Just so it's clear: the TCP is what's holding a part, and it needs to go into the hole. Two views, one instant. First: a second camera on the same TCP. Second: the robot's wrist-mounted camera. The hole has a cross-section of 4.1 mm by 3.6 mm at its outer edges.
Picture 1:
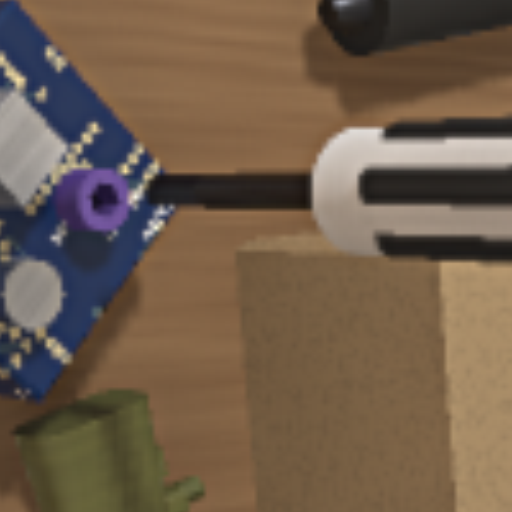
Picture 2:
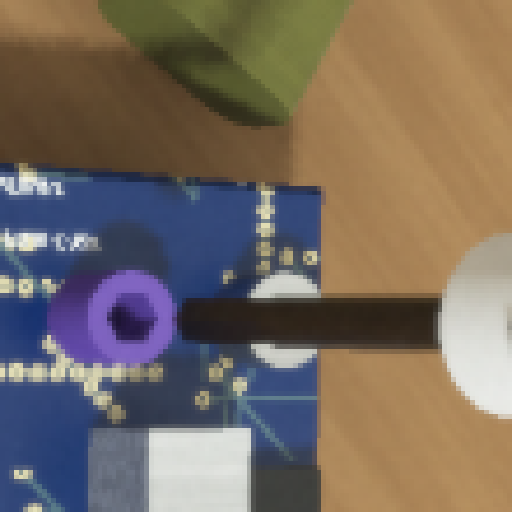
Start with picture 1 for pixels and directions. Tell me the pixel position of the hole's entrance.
(104, 199)
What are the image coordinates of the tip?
(156, 191)
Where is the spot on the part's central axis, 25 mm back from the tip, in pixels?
(299, 191)
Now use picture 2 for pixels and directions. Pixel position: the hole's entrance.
(132, 318)
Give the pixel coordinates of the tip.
(194, 320)
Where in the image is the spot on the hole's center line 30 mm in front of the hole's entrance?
(390, 320)
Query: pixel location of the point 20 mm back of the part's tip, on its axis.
(373, 323)
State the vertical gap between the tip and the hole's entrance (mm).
10
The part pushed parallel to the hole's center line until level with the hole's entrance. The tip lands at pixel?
(118, 320)
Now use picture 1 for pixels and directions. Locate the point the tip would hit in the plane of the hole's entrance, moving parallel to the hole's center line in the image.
(109, 191)
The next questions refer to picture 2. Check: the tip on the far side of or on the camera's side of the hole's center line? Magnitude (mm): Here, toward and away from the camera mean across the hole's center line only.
1 mm to the camera's side
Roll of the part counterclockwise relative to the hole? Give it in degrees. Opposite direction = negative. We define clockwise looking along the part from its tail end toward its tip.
0
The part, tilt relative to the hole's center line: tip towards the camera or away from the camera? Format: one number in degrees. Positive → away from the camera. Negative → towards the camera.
0
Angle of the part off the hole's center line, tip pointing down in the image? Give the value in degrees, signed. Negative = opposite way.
0
